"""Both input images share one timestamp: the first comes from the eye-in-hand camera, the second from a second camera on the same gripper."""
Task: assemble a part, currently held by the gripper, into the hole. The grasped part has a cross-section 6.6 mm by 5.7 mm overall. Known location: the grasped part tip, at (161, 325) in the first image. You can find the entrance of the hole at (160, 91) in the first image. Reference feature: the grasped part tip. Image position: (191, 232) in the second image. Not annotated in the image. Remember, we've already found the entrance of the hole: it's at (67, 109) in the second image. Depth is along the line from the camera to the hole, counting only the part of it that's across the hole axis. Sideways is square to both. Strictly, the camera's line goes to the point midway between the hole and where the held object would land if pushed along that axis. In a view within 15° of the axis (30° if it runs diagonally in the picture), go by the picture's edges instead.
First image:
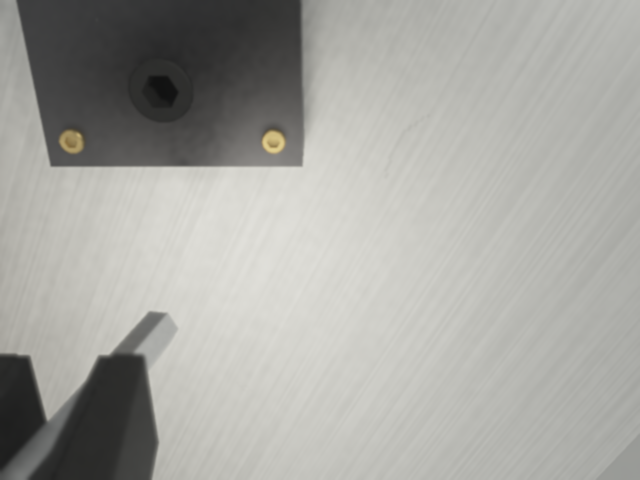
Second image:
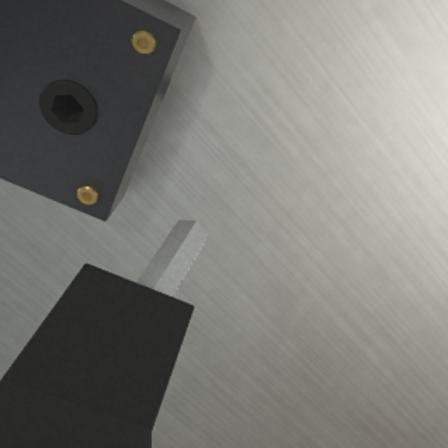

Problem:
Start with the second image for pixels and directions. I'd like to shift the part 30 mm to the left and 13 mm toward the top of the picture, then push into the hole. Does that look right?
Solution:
Not yet. Tilt the part's rear end 9.6° to the right and 6.4° toward the top of the picture, pivoting on its tip. Then make that move, and slide it straight in.
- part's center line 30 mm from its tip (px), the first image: (64, 440)
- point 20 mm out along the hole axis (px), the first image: (131, 123)
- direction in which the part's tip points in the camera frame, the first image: [0.18, -0.36, 0.91]
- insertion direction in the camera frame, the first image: [0.00, -0.46, 0.89]
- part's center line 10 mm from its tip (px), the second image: (168, 269)
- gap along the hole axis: 27 mm
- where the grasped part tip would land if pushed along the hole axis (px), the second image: (220, 167)
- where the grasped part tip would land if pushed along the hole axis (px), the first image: (190, 251)
